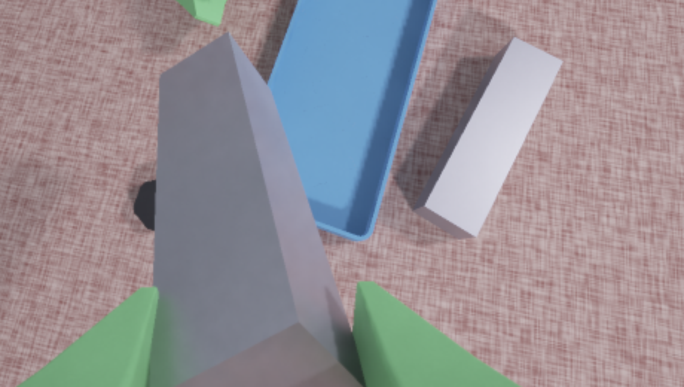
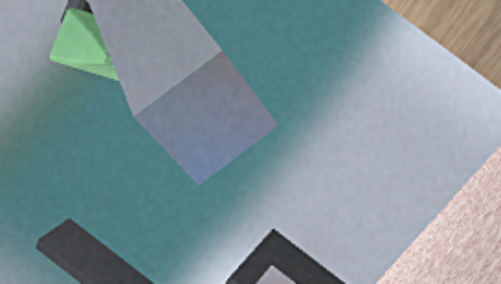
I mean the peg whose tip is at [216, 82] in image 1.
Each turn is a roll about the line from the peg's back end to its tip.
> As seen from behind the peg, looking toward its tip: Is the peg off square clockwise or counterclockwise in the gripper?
Counterclockwise
